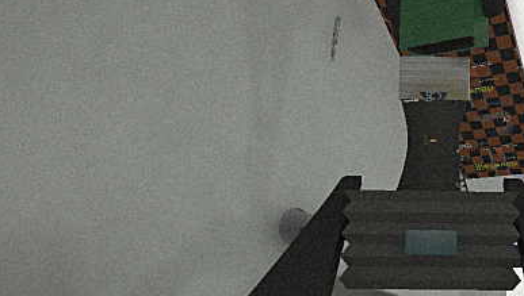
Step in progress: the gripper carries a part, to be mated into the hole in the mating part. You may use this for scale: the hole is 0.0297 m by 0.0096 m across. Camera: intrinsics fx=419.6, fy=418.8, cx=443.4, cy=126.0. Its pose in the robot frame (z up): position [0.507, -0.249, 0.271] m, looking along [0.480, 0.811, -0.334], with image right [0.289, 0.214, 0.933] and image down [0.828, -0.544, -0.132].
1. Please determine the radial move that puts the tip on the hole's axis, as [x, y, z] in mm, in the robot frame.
[-0.3, -0.9, 4.0]
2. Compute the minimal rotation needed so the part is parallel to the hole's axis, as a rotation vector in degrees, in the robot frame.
[0, 0, 0]
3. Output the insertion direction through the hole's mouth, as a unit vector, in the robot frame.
[-0.73, 0.68, 0.09]
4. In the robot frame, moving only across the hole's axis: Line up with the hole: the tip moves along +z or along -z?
+z
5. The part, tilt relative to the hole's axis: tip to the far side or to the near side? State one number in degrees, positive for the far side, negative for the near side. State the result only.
0
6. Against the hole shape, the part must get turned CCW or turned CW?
CCW
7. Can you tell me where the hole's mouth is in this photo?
(443, 47)
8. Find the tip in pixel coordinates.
(434, 59)
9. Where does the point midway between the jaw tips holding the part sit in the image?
(432, 180)
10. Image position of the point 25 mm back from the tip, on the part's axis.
(433, 118)
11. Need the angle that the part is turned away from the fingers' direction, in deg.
50
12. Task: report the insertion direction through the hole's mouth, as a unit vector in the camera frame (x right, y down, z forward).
[0.01, -0.99, 0.17]
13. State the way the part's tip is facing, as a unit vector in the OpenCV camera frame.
[0.01, -0.99, 0.17]
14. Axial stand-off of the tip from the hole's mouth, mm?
5 mm
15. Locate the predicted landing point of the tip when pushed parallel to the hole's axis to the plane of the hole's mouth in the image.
(435, 48)
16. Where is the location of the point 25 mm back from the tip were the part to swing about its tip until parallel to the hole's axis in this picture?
(433, 118)
